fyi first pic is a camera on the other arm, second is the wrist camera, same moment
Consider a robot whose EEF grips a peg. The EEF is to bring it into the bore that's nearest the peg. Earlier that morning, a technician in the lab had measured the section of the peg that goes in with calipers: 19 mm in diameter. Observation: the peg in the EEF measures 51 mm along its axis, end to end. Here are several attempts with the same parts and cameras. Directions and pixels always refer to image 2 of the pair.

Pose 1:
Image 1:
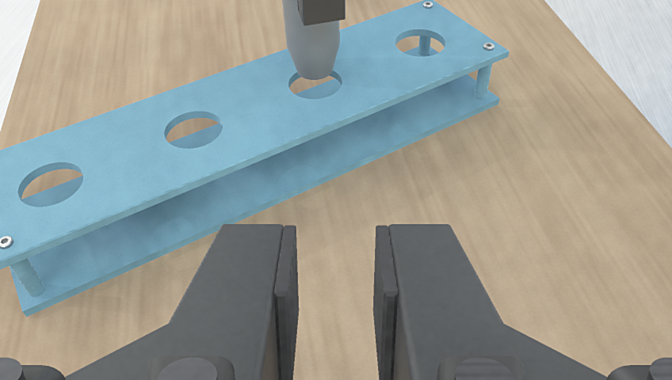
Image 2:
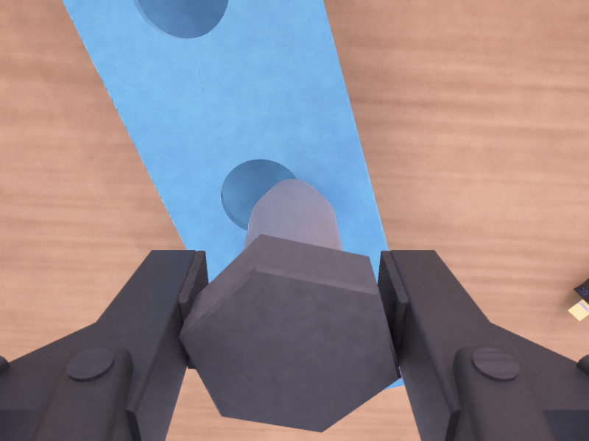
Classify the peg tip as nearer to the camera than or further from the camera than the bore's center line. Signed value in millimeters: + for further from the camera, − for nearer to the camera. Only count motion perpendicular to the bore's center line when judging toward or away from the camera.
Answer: 0.9
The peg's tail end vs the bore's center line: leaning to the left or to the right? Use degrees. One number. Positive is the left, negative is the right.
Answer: 0
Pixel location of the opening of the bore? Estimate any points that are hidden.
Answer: [261, 197]
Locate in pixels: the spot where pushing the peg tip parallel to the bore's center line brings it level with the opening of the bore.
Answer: [293, 203]
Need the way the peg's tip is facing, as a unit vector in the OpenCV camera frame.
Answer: [0.00, -0.46, 0.89]

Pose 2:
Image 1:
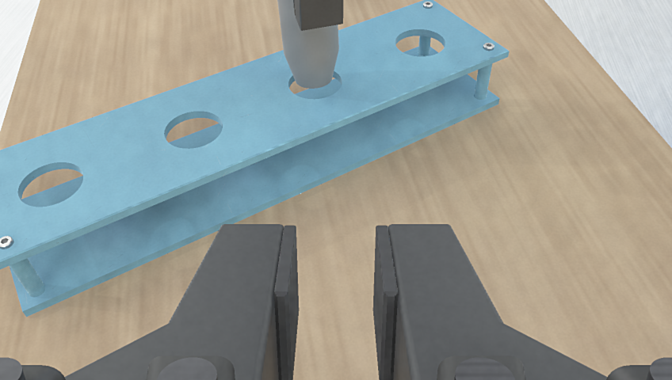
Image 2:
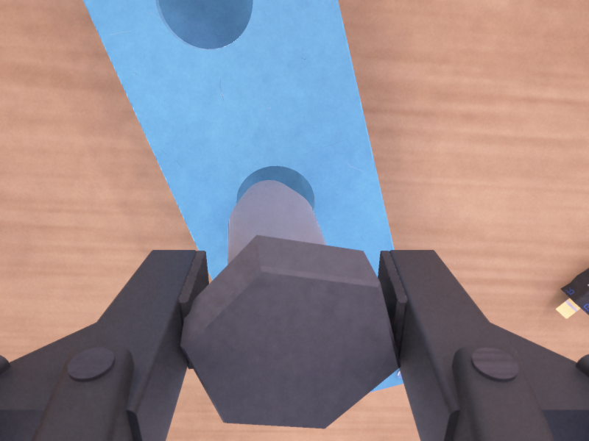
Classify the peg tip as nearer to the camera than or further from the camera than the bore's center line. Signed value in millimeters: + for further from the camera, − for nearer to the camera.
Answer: -0.8
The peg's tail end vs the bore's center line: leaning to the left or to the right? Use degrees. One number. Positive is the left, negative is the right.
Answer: -4
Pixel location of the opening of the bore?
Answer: [275, 203]
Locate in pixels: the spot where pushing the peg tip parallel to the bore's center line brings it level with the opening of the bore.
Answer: [268, 200]
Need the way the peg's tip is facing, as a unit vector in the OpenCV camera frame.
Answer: [-0.12, -0.45, 0.89]

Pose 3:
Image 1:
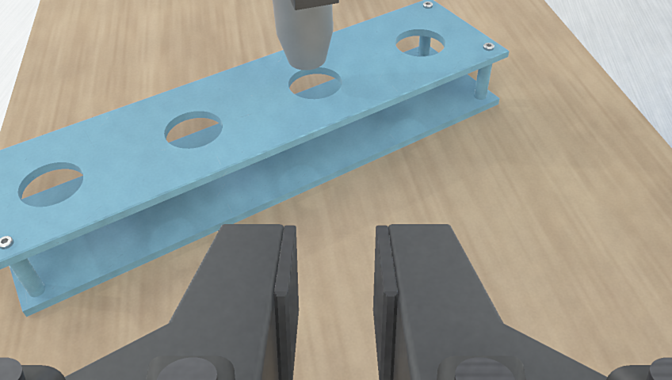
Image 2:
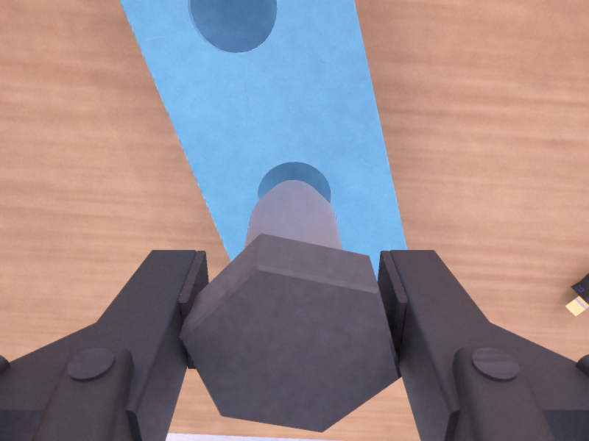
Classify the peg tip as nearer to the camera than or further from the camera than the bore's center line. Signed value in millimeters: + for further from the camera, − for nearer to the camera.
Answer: -2.3
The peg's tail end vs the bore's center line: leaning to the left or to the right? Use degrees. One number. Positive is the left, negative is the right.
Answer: 0
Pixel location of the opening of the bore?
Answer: [294, 196]
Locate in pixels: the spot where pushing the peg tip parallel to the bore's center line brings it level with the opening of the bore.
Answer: [293, 188]
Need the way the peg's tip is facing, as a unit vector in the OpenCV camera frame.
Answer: [0.00, -0.45, 0.89]

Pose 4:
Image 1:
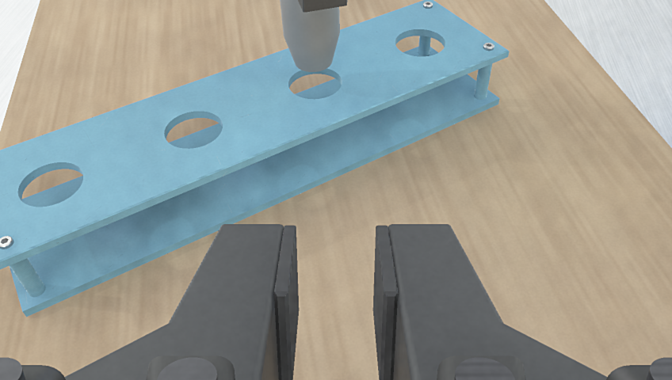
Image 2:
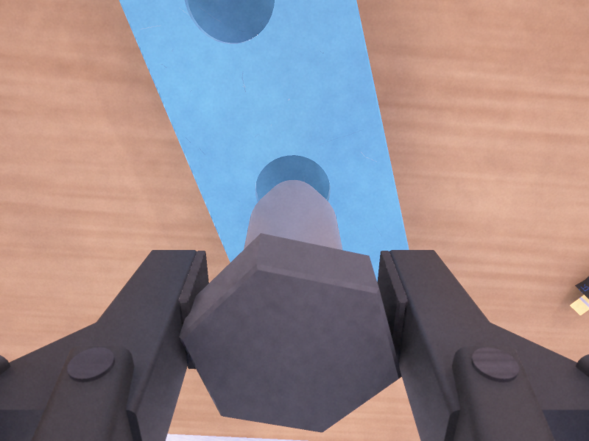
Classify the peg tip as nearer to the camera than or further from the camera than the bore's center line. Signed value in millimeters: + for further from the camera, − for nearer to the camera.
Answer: 0.0
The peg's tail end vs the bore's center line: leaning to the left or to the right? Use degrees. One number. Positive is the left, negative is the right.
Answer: 0
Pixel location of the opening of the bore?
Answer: [292, 191]
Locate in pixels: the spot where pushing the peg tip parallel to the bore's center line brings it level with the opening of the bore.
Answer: [293, 191]
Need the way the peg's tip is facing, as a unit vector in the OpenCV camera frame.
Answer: [0.00, -0.45, 0.89]
